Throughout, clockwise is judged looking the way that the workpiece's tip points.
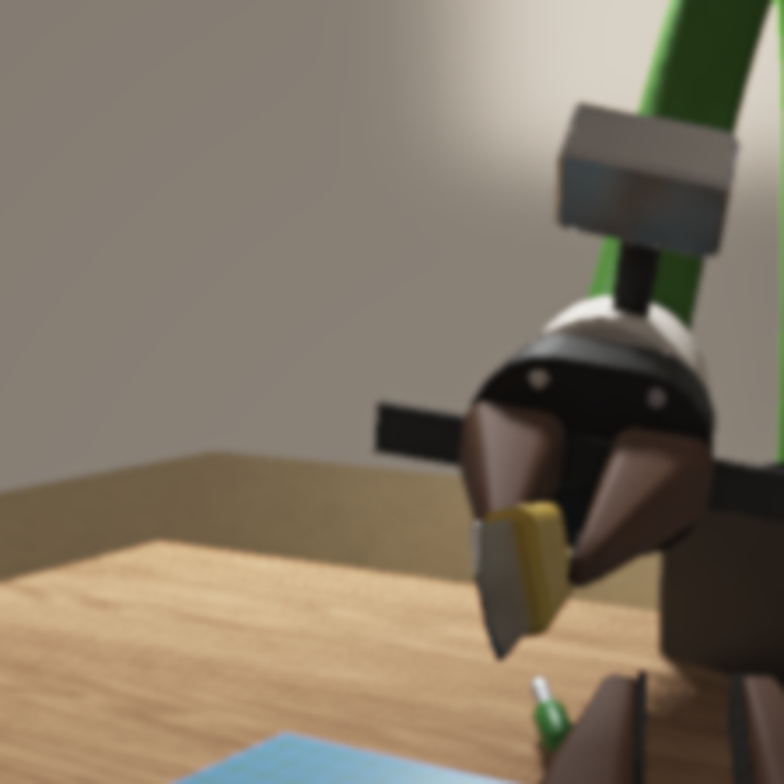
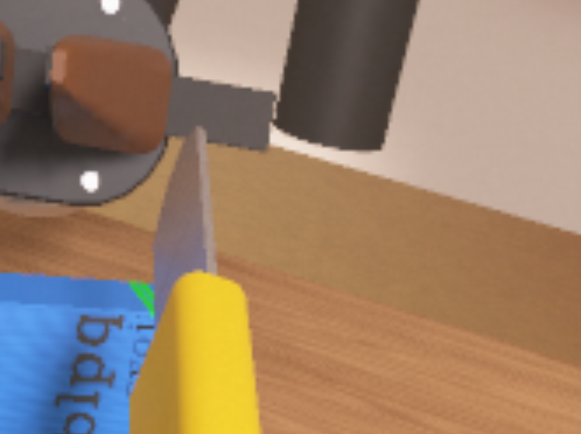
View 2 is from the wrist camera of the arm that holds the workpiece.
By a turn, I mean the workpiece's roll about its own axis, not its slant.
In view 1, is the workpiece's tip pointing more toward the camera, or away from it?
Toward

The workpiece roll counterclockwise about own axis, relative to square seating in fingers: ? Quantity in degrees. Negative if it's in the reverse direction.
-19

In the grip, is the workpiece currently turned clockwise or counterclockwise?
Clockwise
